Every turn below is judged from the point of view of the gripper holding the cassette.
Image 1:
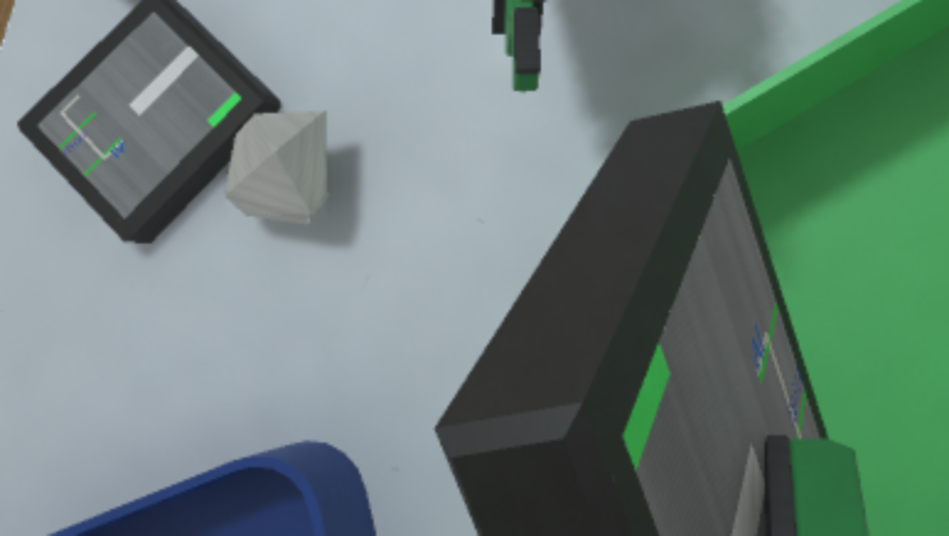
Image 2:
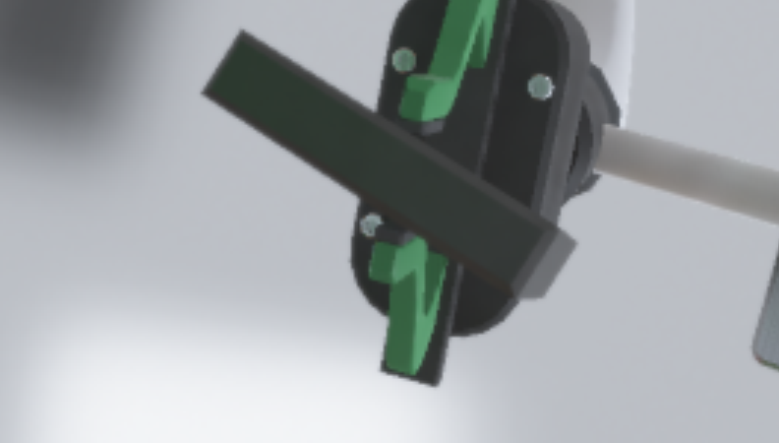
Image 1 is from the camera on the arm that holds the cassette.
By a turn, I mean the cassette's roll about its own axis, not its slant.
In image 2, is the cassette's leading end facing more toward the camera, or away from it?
toward
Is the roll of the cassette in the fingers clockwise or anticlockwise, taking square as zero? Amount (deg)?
20° anticlockwise
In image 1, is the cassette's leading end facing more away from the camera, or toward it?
away
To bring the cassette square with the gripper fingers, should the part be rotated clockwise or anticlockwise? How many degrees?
20° clockwise
